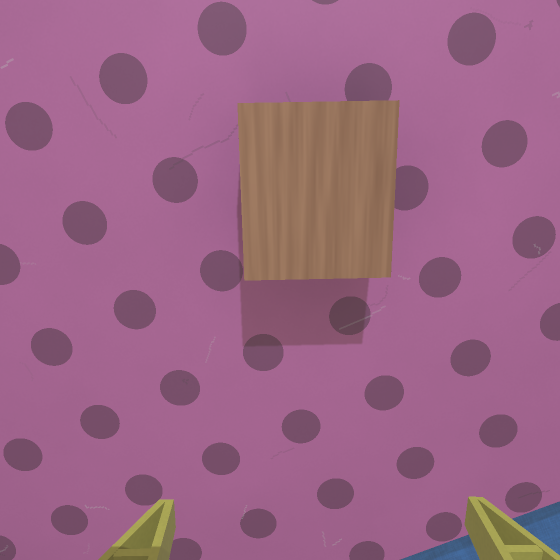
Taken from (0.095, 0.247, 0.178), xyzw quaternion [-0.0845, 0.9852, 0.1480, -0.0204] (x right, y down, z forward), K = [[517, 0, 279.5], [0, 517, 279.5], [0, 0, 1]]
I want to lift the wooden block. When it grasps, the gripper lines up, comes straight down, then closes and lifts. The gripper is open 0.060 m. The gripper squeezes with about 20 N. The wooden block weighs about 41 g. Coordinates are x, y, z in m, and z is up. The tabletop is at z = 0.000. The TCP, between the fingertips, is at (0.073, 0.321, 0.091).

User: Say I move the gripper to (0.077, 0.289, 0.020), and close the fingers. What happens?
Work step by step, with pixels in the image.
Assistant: Open fingertips: (211, 267) and (399, 267)
Their height above the table: 0.020 m
Way in: clear.
The fingers overlap it by 0.011 m from their tips.
Width at the pads: 0.043 m
Once gripped, the pads press on it head-on.
Weight: about 41 g
Center of mass: (313, 188), 0.024 m horizontally from the middle of where it's gripped
The pads can hold that.
Answer: It's held firmly, and lifts cleanly.
